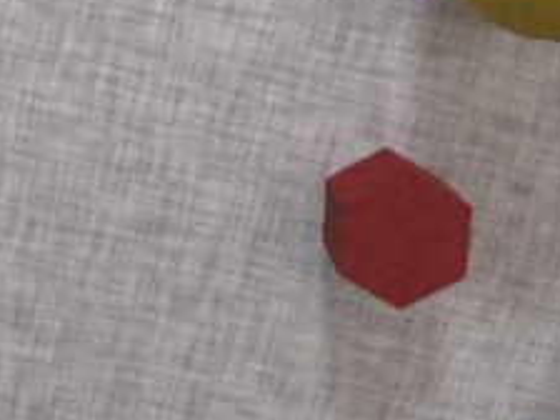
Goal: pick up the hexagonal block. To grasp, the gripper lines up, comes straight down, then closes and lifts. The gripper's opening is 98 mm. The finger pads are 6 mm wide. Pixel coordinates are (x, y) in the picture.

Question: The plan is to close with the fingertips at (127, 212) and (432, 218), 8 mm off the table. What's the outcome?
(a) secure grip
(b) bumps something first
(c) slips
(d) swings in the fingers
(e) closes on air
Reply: b
